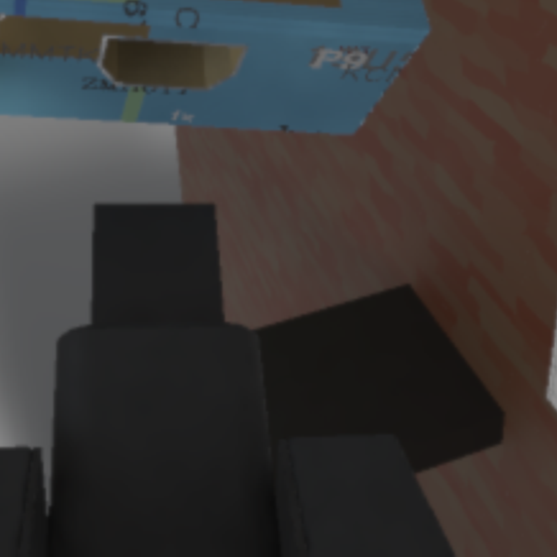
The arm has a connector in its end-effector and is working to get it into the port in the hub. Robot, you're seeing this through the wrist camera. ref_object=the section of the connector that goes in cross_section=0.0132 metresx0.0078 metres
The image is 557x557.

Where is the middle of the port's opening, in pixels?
(169, 64)

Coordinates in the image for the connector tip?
(152, 216)

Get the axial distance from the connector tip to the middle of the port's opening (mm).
9 mm

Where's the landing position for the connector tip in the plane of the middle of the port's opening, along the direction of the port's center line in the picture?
(150, 145)

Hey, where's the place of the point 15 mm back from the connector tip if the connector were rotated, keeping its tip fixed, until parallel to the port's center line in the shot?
(156, 363)

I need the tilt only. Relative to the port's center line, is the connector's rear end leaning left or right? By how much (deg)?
0°

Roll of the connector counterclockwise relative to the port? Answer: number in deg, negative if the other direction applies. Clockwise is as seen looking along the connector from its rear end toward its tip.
7

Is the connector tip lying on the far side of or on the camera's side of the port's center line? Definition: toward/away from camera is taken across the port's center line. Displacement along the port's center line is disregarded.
far side

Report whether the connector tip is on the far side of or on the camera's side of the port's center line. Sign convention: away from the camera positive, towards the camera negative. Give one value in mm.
18

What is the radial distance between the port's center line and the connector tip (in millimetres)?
18 mm
